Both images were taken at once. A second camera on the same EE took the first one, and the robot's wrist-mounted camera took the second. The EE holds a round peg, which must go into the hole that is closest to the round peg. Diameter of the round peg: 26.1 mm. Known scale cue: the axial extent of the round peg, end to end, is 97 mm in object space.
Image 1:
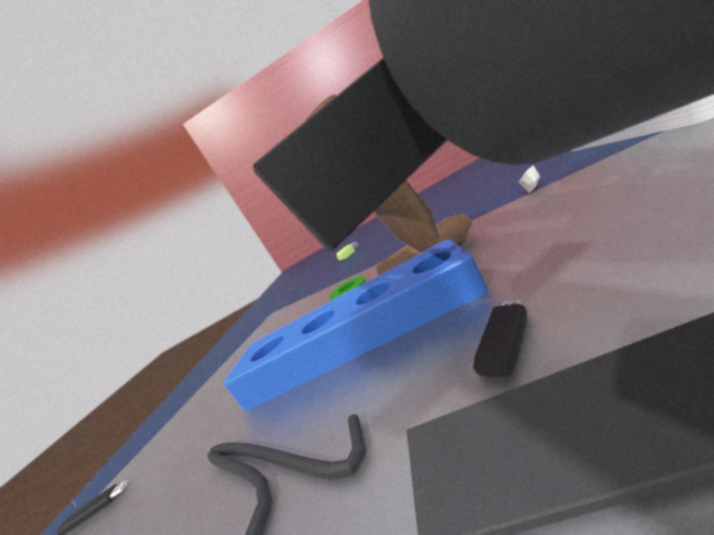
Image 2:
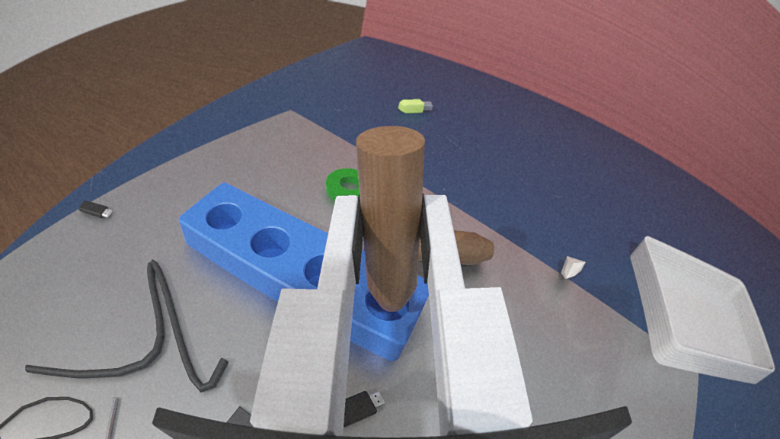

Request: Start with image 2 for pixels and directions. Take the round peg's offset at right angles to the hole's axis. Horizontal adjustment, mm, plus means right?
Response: -2.4 mm
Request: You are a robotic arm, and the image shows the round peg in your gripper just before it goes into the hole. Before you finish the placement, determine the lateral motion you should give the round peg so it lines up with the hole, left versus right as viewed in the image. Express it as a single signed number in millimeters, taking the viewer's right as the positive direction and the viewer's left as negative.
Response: -2.4 mm
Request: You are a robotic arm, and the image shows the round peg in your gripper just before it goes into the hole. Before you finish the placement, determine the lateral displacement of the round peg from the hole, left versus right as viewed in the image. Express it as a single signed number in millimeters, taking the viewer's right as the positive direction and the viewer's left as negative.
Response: +2.4 mm
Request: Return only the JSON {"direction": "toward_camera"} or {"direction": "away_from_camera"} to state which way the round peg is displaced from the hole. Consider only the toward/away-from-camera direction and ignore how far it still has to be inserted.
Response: {"direction": "toward_camera"}
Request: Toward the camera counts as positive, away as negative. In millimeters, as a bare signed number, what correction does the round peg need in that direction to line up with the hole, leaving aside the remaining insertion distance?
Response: -8.4
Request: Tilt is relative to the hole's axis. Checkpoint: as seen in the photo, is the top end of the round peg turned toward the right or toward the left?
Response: left
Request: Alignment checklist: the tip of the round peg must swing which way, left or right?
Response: left
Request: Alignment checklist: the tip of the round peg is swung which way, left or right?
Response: right
